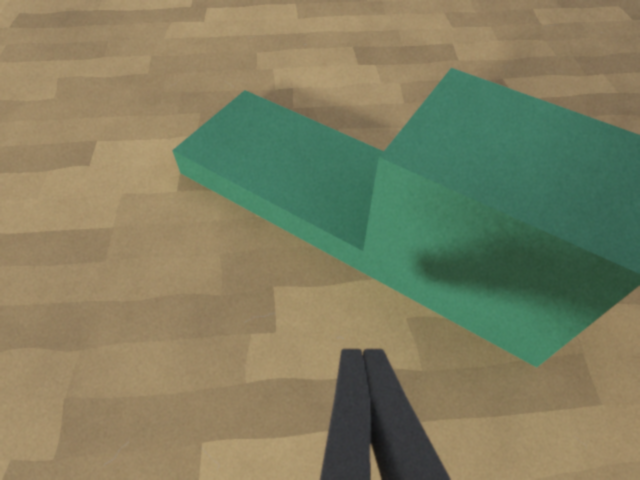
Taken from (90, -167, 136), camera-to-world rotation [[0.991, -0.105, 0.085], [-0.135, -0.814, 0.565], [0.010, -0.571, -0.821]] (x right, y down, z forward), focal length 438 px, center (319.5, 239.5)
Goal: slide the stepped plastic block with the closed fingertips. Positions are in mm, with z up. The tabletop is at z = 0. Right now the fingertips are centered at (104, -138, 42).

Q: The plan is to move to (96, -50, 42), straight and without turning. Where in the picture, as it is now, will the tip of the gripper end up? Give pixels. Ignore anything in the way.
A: (287, 110)

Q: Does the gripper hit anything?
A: No
